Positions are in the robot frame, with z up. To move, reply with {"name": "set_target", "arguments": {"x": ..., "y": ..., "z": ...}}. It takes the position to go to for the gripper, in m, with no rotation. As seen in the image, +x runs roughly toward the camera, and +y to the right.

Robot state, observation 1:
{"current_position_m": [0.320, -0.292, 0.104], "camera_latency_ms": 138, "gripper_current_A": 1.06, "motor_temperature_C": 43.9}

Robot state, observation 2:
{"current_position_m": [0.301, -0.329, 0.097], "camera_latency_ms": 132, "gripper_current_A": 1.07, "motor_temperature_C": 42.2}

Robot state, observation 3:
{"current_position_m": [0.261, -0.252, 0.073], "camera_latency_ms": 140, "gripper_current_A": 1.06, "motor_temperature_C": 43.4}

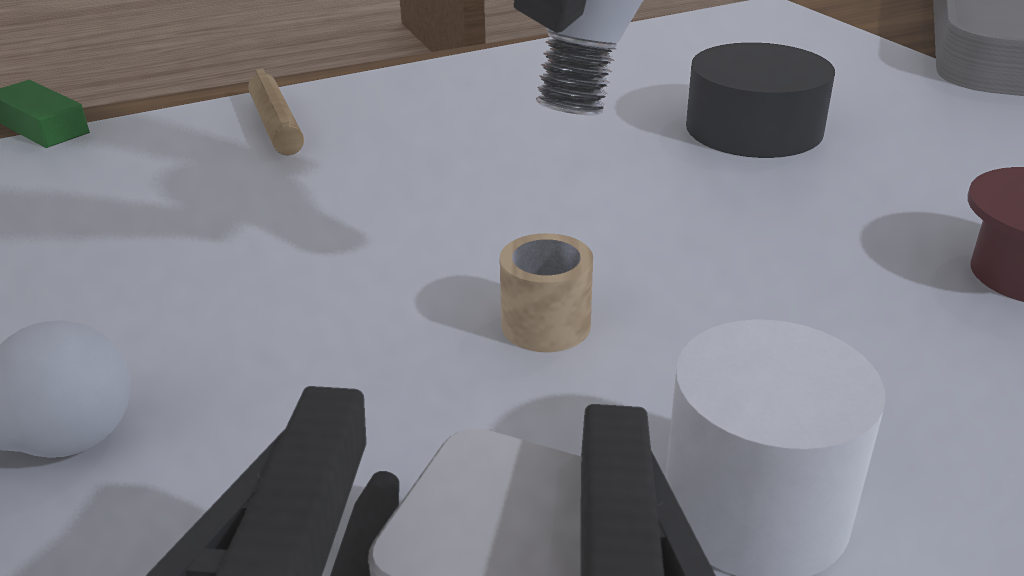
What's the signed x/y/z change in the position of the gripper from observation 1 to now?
[-0.059, 0.040, -0.031]
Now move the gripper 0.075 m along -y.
{"name": "set_target", "arguments": {"x": 0.261, "y": -0.327, "z": 0.073}}
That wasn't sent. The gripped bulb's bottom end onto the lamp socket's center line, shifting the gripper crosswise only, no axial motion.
{"name": "set_target", "arguments": {"x": 0.267, "y": -0.256, "z": 0.073}}
